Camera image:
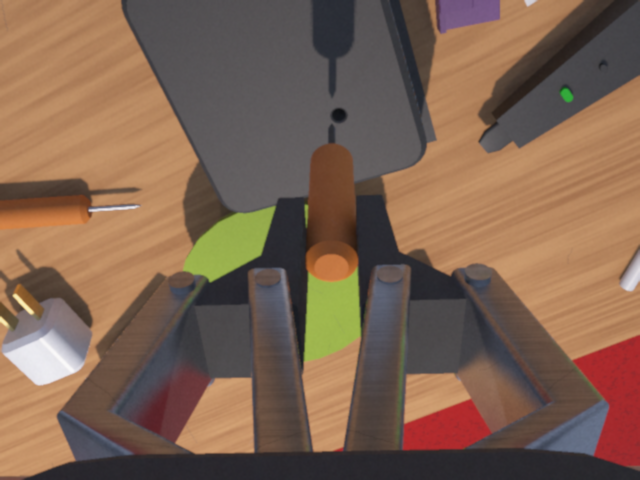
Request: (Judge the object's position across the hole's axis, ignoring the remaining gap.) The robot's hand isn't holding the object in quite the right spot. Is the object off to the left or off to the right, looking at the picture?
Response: It's off to the left.
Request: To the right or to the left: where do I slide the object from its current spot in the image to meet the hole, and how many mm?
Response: To the right, 2.1 mm
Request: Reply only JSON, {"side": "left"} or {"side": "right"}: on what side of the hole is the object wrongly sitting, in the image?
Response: {"side": "left"}
